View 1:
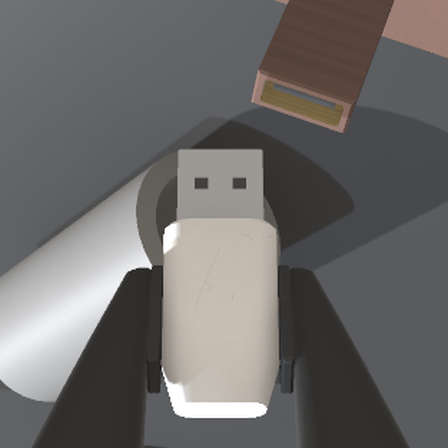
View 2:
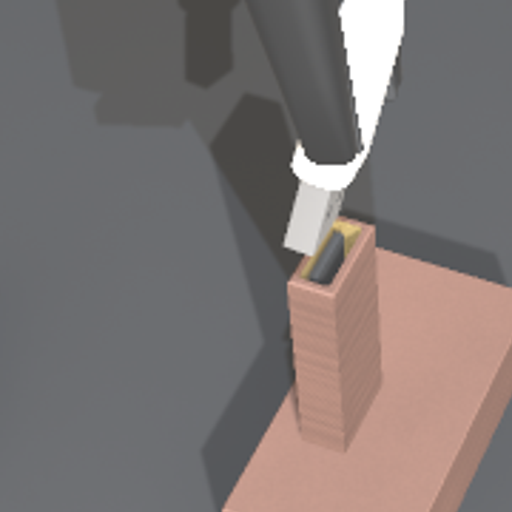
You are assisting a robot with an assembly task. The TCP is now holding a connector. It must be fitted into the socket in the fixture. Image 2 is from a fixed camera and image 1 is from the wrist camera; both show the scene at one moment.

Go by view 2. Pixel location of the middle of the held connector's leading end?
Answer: [310, 231]
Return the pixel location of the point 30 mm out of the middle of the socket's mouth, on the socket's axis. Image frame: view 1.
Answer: [238, 258]
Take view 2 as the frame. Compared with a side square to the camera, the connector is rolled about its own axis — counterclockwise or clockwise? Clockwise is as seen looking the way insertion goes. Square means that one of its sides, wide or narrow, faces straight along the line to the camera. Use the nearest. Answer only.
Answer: clockwise
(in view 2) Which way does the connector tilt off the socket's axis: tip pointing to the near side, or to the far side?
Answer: near side
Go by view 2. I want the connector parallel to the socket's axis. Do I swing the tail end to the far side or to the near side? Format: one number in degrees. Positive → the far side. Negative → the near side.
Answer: -14
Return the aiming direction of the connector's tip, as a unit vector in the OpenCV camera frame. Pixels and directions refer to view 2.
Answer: [-0.25, 0.84, 0.49]
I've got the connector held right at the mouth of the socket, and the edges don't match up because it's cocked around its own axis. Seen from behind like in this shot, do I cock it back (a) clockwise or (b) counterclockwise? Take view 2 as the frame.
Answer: a
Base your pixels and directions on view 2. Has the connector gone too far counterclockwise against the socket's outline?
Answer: Yes
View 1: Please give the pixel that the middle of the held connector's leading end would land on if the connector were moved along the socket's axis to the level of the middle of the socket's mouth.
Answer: [249, 91]
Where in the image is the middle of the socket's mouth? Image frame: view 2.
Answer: [331, 252]
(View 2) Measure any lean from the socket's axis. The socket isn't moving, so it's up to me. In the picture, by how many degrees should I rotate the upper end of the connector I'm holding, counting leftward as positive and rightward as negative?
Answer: 17°
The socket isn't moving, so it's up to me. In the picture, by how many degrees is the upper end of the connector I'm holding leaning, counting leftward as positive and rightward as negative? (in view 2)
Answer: -17°
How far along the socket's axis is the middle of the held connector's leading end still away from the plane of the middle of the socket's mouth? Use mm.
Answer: 13.5 mm
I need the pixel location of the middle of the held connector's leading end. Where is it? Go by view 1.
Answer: [220, 156]
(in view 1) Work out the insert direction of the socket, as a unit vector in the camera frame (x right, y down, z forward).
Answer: [0.32, -0.74, 0.59]
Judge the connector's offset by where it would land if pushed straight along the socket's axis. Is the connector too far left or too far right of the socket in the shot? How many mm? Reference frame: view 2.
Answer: Left, 2.8 mm
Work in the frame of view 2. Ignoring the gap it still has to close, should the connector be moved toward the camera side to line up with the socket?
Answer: No
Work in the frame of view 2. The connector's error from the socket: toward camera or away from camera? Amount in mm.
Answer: Toward camera, 7.6 mm.
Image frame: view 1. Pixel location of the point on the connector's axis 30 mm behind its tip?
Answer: [220, 352]
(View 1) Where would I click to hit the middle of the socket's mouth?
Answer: [301, 103]
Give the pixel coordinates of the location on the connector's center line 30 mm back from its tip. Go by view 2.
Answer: [360, 49]
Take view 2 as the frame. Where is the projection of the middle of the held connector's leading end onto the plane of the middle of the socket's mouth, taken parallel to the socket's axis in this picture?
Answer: [315, 293]
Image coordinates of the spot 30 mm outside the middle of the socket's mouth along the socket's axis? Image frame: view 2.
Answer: [320, 109]
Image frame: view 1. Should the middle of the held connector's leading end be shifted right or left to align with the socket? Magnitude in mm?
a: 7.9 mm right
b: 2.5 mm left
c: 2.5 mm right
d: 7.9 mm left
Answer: a
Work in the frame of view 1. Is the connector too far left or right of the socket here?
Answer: left
